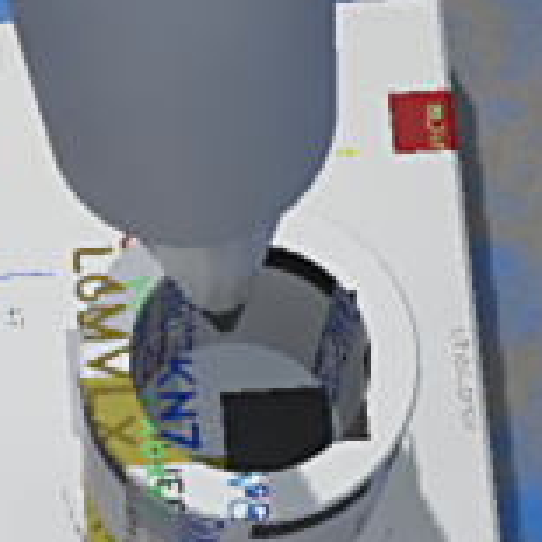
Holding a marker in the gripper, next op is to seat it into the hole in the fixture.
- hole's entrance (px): (250, 357)
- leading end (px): (225, 322)
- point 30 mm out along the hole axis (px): (273, 223)
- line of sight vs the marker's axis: 19°
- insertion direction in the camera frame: [-0.01, 0.25, 0.97]
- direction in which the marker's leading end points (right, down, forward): [0.09, 0.24, 0.97]
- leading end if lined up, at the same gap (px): (255, 329)
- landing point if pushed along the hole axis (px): (221, 350)
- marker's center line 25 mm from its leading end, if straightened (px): (241, 204)
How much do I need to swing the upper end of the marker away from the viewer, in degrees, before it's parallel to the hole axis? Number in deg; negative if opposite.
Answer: 1
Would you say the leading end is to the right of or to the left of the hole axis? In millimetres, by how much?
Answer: 2.4 mm left
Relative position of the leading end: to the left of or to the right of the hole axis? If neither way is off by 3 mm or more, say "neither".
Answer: neither
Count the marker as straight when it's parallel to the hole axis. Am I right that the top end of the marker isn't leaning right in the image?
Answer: Yes
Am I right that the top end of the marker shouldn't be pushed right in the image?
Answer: No
